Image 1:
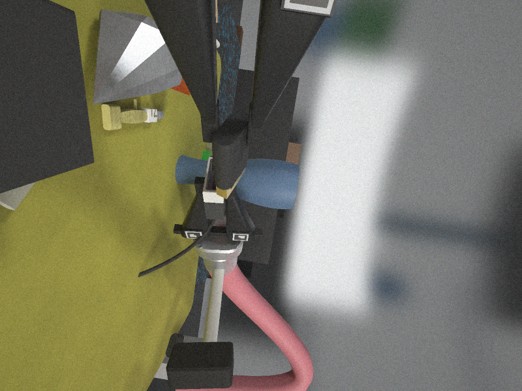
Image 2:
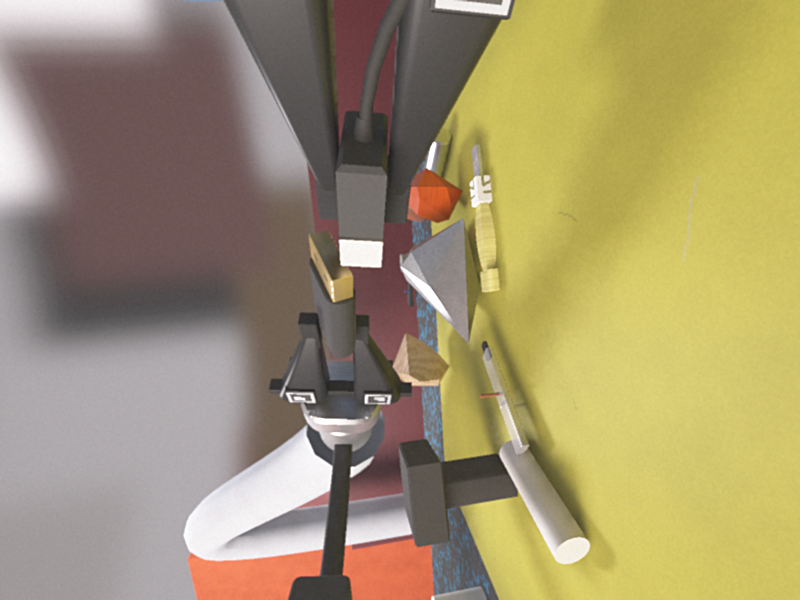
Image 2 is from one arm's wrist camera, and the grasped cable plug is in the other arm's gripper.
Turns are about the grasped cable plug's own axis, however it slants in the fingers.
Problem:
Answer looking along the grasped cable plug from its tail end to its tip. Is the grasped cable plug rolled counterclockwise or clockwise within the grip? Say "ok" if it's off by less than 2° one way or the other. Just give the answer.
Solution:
clockwise

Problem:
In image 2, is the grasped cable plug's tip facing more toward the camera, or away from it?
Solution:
toward
